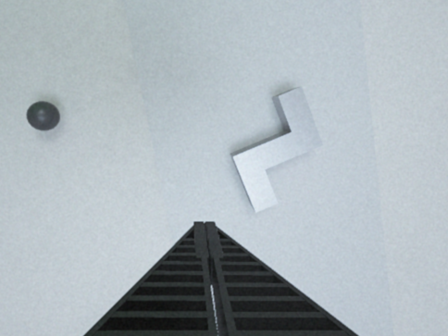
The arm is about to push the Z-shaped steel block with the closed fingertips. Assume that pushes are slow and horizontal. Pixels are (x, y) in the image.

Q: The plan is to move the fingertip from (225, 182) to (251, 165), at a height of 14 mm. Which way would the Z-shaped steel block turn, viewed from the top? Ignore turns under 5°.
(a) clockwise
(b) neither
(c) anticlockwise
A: b

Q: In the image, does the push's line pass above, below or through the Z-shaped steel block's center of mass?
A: Through it

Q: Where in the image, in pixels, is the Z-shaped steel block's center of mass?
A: (274, 149)

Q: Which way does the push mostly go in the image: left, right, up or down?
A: right
